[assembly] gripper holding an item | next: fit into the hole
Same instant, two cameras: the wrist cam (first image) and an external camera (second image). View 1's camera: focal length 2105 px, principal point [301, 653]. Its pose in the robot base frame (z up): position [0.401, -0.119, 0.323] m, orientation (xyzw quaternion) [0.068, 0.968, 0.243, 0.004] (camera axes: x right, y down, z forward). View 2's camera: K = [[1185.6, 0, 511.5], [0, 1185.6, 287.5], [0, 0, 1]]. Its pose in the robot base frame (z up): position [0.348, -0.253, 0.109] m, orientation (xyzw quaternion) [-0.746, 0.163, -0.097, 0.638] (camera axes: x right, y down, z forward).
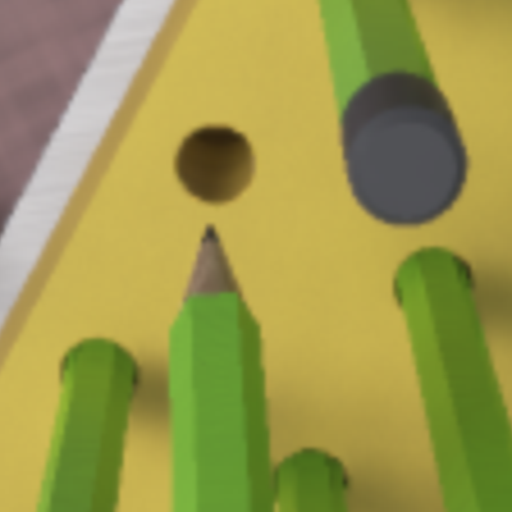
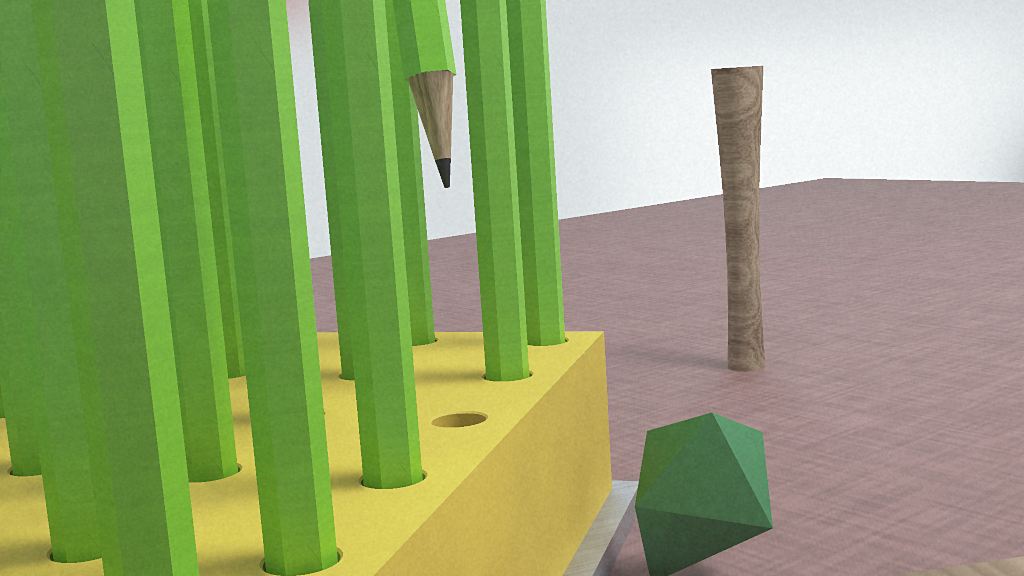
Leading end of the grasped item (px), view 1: [210, 227]
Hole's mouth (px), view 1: [216, 165]
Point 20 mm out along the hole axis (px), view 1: [214, 208]
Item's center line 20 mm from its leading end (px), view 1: [214, 326]
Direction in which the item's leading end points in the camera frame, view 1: [-0.06, -0.67, 0.74]
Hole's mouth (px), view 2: [458, 419]
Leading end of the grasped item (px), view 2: [447, 187]
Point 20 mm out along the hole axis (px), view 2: [450, 315]
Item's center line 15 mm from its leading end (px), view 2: [434, 105]
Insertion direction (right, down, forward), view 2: [0.06, 0.98, 0.17]
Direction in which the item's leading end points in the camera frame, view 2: [0.15, 0.99, -0.06]
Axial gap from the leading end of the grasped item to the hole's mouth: 0.0441 m
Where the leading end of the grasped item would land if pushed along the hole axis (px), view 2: [464, 425]
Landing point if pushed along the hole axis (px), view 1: [214, 129]
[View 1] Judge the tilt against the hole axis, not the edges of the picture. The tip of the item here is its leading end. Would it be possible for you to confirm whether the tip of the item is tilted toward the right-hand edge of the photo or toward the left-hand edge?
It is tilted toward the left-hand edge.
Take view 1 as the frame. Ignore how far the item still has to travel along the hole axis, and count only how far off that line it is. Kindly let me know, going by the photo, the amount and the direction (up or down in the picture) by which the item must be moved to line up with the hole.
Down, 4.7 mm
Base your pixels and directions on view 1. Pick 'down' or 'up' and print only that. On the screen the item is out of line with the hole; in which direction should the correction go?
down
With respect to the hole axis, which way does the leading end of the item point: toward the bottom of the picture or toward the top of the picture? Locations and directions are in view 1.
Up
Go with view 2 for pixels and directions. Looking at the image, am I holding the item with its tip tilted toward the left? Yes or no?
No
